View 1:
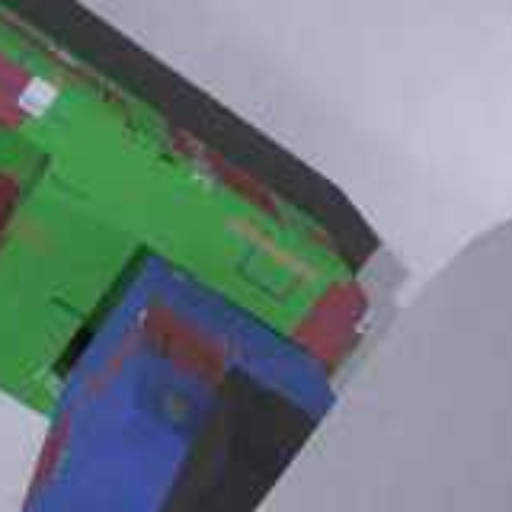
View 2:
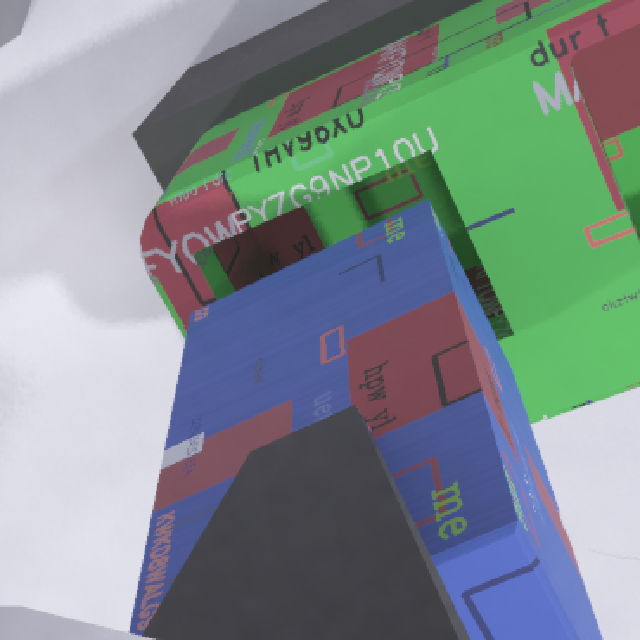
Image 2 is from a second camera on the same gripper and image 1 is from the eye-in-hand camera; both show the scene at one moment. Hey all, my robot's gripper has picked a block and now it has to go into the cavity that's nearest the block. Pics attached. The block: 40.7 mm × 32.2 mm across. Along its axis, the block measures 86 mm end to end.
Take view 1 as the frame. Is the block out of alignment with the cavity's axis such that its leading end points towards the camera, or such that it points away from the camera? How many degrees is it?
6 degrees away

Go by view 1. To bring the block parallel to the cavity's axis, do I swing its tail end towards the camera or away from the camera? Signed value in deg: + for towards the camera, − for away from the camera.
-6

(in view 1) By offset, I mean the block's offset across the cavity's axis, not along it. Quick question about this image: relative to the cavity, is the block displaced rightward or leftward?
It's displaced rightward.

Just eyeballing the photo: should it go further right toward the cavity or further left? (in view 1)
It should go further left.

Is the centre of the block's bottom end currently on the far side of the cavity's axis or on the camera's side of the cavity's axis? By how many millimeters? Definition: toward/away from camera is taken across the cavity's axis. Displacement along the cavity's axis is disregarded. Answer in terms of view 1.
2.0 mm to the camera's side

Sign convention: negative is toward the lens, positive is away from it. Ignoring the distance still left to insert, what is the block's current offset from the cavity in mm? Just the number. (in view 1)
-2.0

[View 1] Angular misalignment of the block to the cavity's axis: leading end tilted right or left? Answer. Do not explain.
Right

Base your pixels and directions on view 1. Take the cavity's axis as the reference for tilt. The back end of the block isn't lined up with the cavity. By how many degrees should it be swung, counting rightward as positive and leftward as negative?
+2°

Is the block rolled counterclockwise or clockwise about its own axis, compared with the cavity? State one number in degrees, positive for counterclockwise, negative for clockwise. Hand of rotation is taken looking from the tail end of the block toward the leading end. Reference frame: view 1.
+1
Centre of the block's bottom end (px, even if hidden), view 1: (192, 371)
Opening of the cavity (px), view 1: (178, 360)
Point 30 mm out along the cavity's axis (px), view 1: (187, 425)
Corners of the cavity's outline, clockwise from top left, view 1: (141, 242), (307, 350), (213, 470), (48, 371)
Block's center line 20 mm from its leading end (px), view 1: (193, 406)
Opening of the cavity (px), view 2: (352, 294)
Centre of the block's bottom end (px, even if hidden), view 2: (353, 340)
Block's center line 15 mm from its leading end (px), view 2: (356, 384)
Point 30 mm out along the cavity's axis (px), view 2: (336, 376)
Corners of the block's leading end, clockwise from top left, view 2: (197, 313), (425, 203), (505, 366), (288, 462)
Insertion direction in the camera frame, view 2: [0.12, -0.46, 0.88]
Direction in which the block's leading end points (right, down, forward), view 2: [0.00, -0.46, 0.89]
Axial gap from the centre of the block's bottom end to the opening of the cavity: 11.1 mm
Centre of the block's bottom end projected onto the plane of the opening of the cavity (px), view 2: (358, 311)
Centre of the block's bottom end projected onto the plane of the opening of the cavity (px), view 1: (189, 350)

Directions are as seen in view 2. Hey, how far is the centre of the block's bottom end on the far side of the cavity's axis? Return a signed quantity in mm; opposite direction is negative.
+2.9

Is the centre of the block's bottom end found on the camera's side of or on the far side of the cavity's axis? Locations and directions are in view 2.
Far side
